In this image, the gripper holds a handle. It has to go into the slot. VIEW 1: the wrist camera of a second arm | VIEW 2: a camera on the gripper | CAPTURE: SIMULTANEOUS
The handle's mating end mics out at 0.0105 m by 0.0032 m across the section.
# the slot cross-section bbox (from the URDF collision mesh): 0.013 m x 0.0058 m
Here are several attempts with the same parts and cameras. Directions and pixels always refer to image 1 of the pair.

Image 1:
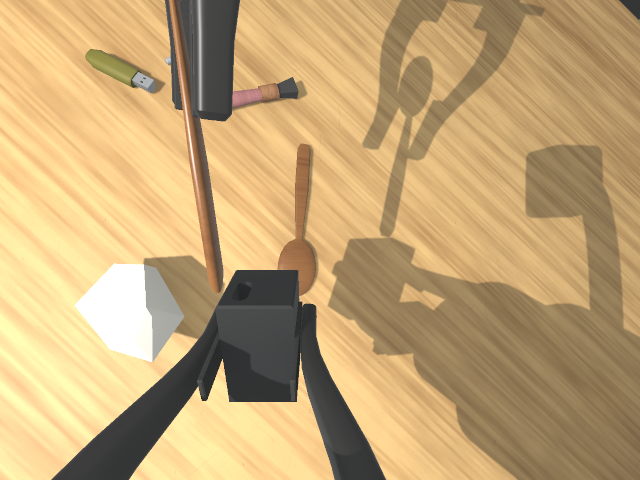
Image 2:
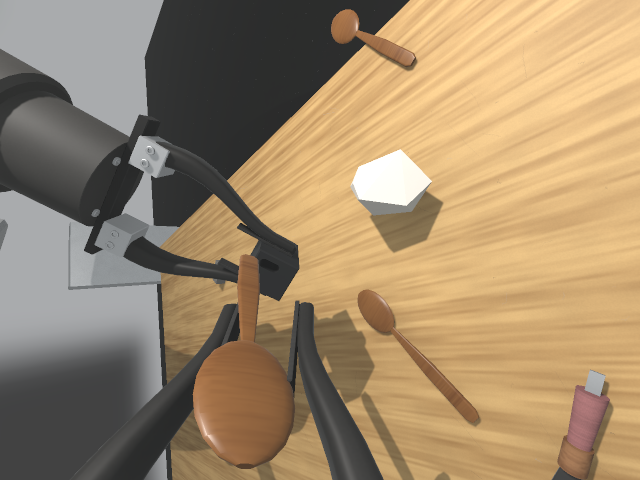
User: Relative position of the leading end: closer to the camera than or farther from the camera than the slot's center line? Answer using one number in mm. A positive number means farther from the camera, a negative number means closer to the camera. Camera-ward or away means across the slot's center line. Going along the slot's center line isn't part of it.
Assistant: -12.1
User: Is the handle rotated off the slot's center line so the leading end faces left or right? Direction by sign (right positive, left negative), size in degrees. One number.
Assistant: 1
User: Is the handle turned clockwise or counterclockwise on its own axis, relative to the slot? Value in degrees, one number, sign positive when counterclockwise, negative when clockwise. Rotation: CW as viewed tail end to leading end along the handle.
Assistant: 9
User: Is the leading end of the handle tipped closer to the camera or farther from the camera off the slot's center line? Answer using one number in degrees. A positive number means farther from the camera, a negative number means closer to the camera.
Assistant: -7
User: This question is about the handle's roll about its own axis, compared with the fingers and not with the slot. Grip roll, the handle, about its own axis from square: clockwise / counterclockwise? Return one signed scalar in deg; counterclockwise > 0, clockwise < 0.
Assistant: -23
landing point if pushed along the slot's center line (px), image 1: x=222, y=313
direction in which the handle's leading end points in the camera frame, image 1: [0.05, 0.96, 0.28]
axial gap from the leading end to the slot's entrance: 9.1 mm

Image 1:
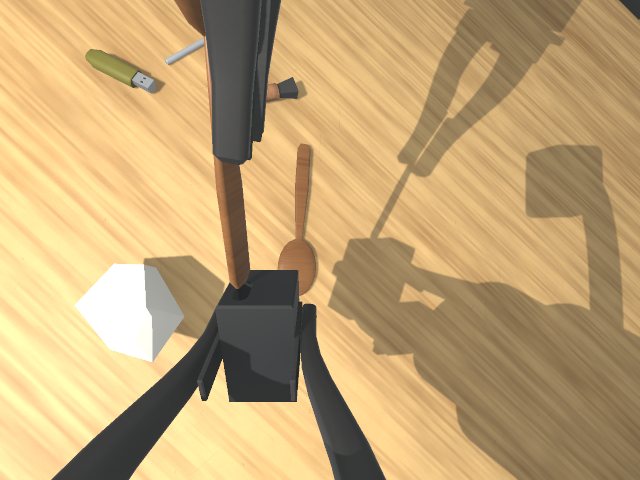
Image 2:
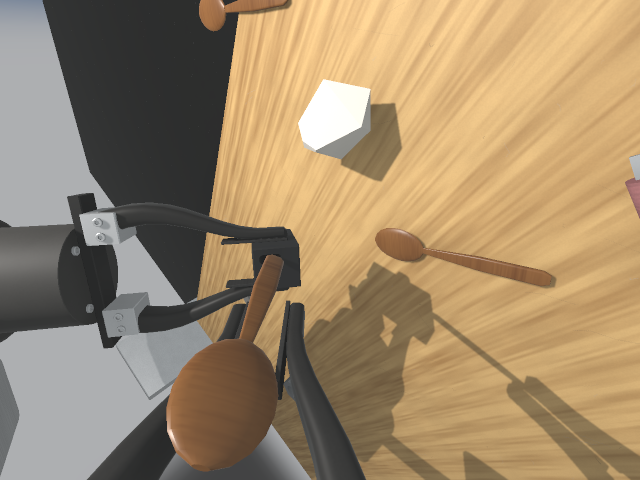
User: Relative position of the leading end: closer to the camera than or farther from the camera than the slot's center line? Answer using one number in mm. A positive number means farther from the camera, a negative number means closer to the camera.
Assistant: 3.4
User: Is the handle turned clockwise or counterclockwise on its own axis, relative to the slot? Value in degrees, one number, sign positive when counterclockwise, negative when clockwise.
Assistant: -22
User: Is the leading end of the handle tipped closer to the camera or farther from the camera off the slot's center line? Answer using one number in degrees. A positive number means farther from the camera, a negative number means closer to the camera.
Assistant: 13
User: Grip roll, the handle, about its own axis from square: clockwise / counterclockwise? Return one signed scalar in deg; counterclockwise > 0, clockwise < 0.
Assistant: -22
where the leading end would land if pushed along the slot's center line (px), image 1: x=241, y=286
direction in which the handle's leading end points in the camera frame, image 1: [-0.06, 0.82, 0.56]
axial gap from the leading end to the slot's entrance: 1.2 mm

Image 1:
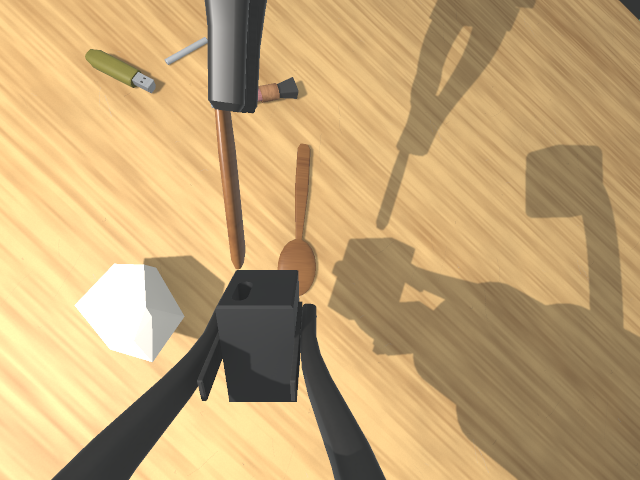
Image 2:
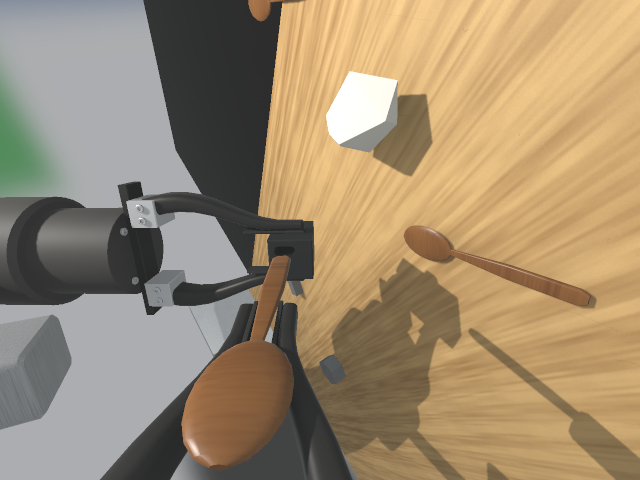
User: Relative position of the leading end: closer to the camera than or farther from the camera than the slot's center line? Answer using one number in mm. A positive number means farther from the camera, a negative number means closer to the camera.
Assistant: 0.0
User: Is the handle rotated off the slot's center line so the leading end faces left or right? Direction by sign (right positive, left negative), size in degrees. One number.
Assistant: 0
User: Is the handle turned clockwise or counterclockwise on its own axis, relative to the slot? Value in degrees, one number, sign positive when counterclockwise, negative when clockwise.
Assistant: 0
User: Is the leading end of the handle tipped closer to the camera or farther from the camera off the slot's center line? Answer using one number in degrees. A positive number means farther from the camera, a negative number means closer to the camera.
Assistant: 0
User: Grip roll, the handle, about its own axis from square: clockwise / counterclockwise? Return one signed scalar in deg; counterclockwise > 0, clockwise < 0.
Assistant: 0
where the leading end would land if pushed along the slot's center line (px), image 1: x=242, y=290
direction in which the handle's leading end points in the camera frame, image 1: [0.00, 0.93, 0.38]
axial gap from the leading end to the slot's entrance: 10.3 mm

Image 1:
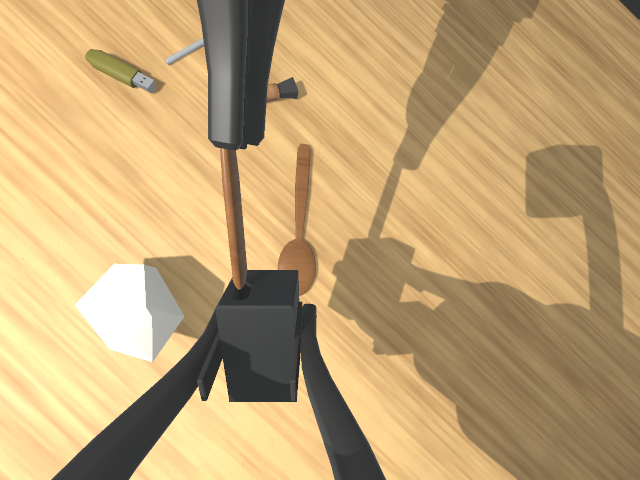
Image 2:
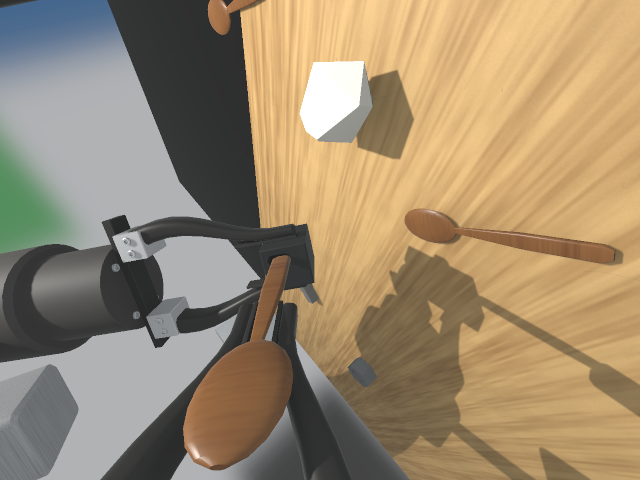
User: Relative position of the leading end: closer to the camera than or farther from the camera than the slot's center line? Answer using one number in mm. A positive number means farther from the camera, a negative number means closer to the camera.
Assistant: 2.8
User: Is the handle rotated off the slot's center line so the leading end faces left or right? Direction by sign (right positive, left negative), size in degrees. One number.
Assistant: -1
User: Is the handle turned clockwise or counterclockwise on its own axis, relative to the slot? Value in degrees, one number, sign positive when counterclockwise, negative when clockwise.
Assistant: -2
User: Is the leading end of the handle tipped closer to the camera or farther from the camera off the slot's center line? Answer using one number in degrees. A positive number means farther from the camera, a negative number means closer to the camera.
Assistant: 1
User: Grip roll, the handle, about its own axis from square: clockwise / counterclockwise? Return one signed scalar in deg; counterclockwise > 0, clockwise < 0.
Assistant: 8
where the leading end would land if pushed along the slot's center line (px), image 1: x=241, y=286
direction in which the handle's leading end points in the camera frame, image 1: [-0.02, 0.92, 0.39]
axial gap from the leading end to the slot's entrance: 0.8 mm
